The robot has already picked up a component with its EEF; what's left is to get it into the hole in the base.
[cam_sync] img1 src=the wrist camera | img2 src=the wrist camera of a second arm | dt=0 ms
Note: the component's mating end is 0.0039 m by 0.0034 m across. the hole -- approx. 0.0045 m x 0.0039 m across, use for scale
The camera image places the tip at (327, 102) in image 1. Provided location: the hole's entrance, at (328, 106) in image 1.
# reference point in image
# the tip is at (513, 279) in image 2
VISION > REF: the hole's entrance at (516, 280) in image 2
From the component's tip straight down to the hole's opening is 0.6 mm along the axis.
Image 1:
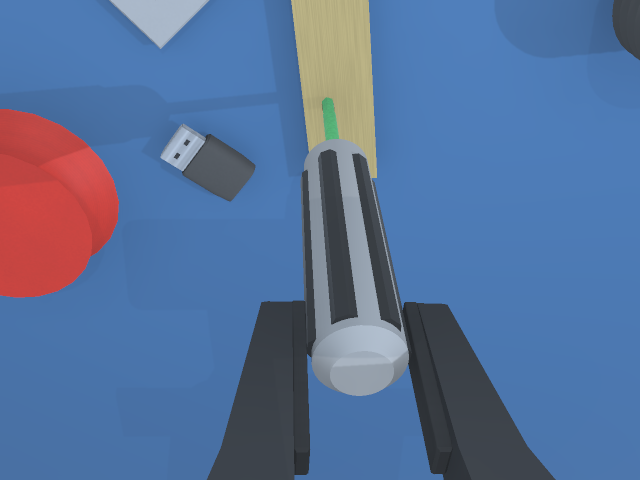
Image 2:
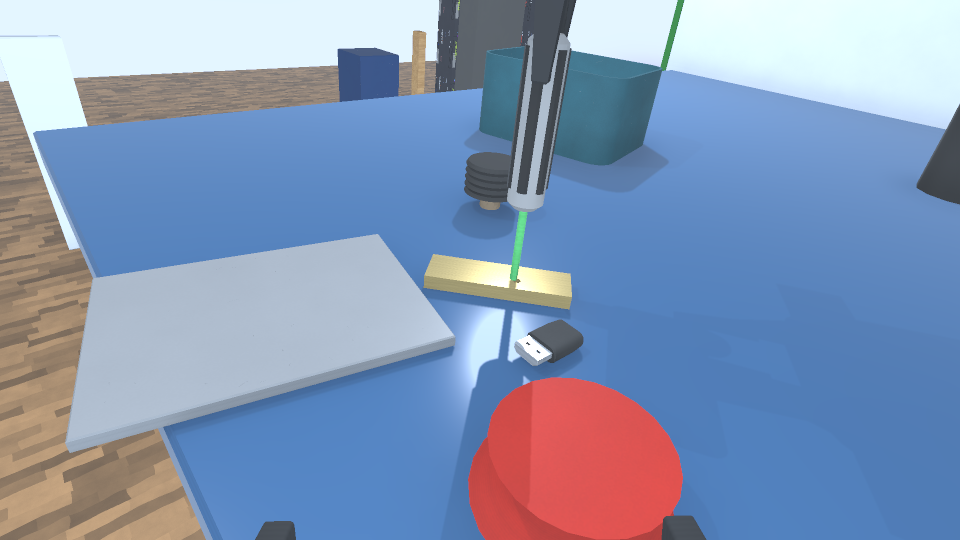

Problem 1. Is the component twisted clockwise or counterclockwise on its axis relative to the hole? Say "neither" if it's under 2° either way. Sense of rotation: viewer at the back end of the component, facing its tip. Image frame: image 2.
counterclockwise
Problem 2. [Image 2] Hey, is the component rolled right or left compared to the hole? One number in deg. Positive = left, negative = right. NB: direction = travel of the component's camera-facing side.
-7
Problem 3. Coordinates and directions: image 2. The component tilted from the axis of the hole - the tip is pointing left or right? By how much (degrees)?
0°
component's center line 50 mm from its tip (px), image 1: (337, 181)
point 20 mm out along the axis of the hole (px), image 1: (331, 134)
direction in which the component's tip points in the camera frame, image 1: [-0.05, -0.58, 0.81]
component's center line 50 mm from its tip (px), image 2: (527, 187)
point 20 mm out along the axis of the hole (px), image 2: (521, 246)
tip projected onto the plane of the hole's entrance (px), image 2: (513, 280)
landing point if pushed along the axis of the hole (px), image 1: (327, 101)
